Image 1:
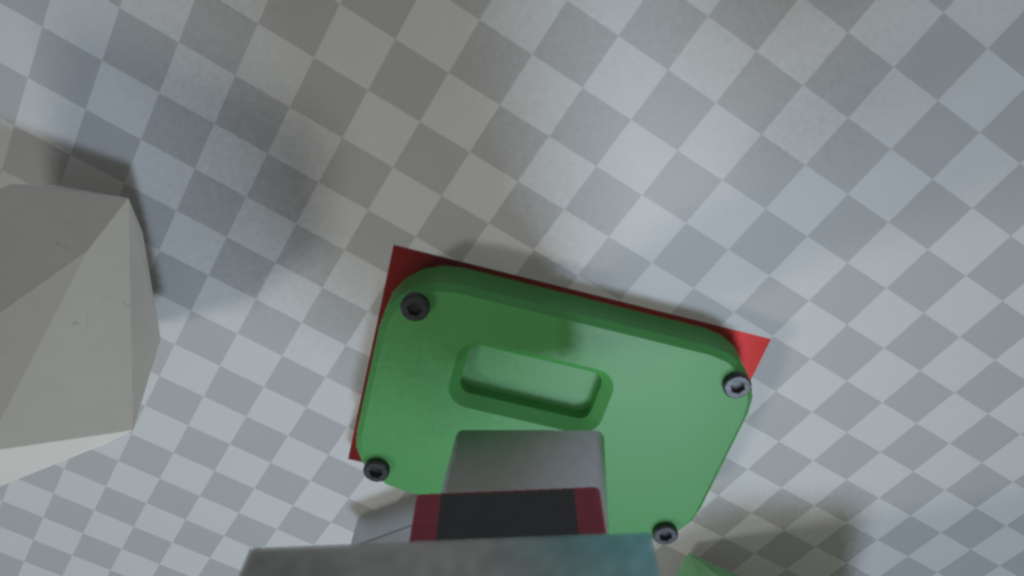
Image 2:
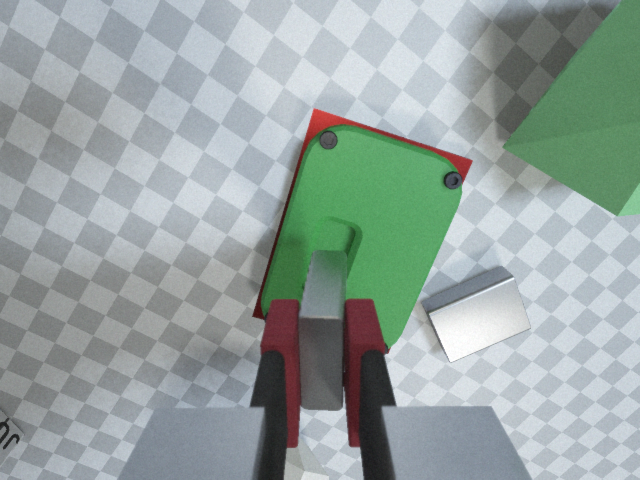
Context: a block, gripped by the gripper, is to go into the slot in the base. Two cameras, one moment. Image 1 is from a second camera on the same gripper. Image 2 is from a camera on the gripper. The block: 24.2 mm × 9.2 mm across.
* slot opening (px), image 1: x=530, y=388
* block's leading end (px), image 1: x=530, y=452
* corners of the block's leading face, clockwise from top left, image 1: x=455, y=428, x=604, y=429, x=604, y=476, x=459, y=475
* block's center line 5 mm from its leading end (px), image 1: x=528, y=471
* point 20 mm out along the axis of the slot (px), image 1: x=530, y=458
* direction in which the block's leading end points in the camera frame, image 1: [0.09, -0.39, 0.92]
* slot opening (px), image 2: x=328, y=263
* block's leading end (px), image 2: x=329, y=290
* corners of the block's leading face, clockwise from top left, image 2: x=311, y=249, x=346, y=250, x=345, y=327, x=313, y=326
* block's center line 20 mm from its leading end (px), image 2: x=324, y=334
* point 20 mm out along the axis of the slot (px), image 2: x=329, y=292
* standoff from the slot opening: 18 mm
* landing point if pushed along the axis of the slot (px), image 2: x=328, y=263
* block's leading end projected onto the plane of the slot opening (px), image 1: x=530, y=389
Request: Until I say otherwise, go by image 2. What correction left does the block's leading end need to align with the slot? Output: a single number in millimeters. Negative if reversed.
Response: 0
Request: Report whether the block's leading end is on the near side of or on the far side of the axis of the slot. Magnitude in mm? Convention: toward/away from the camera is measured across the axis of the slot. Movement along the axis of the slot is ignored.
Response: 0 mm
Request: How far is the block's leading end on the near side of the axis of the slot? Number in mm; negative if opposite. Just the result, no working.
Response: 0
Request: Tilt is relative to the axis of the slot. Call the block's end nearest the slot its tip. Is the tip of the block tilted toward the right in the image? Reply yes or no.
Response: yes
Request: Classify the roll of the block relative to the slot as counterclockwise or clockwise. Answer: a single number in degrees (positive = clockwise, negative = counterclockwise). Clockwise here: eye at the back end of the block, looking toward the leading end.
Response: -18
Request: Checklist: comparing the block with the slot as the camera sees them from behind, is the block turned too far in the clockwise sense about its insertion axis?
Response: No
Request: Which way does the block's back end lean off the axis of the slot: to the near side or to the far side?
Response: far side
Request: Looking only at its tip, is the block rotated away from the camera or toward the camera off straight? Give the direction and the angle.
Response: Toward the camera, 3°
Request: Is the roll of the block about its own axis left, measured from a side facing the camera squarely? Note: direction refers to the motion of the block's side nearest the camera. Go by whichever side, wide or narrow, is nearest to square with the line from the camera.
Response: yes
